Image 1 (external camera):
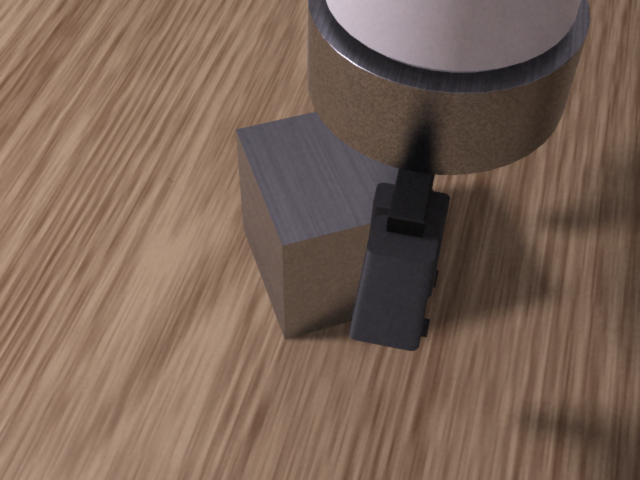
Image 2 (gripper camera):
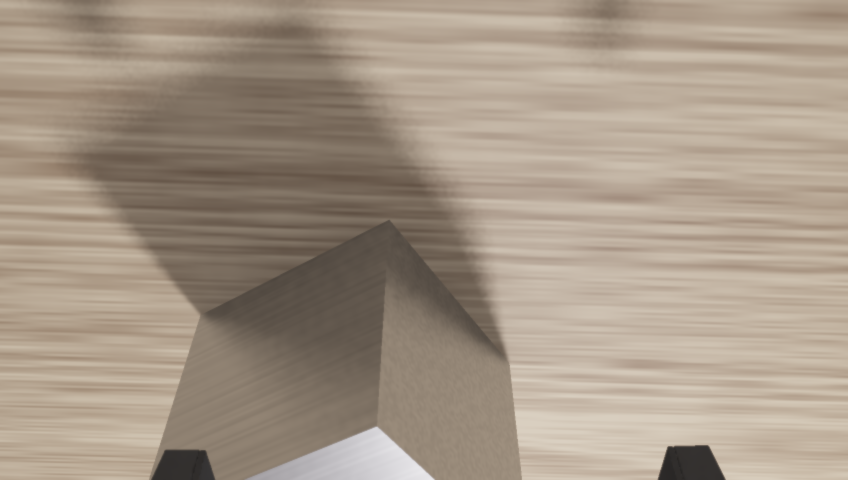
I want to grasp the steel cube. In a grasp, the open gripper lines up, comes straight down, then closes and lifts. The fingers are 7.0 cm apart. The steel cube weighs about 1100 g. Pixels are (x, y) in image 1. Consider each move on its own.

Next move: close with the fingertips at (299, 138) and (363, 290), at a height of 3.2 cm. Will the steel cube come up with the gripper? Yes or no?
Yes

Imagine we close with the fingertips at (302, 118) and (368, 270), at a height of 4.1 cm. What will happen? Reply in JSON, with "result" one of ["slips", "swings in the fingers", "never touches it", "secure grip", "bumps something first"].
{"result": "secure grip"}

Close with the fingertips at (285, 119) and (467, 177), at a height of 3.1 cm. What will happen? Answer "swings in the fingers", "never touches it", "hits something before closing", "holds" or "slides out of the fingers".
slides out of the fingers
